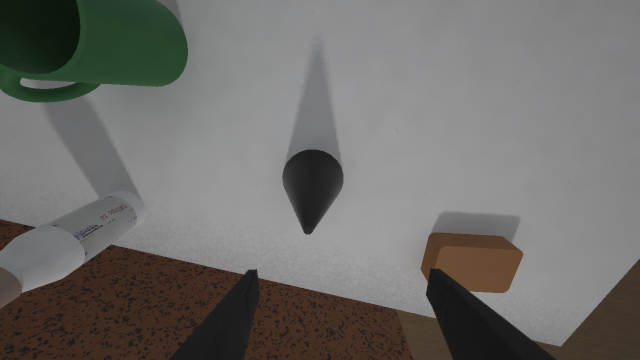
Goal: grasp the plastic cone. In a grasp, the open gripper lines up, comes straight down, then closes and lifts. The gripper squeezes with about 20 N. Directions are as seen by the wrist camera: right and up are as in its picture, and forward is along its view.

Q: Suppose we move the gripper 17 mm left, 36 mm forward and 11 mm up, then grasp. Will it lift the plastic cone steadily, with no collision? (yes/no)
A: no
